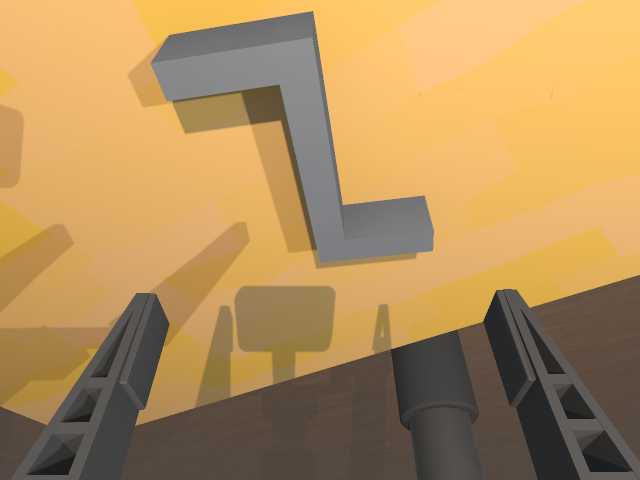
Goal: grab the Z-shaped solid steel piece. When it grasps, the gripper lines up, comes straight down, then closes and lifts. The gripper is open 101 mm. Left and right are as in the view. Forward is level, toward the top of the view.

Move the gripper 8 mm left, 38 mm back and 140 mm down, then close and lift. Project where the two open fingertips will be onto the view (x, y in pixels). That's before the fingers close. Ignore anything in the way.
(224, 156) and (393, 154)

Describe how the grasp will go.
It's held firmly, and lifts cleanly.

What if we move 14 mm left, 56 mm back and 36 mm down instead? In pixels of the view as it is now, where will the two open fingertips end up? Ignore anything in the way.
(184, 317) and (403, 315)

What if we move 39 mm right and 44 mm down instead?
(293, 215) and (559, 212)

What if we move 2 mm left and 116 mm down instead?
(219, 119) and (421, 116)

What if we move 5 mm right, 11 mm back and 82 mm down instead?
(226, 178) and (445, 175)

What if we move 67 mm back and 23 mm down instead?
(213, 356) and (435, 354)

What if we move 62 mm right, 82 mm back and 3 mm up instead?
(350, 426) and (582, 424)
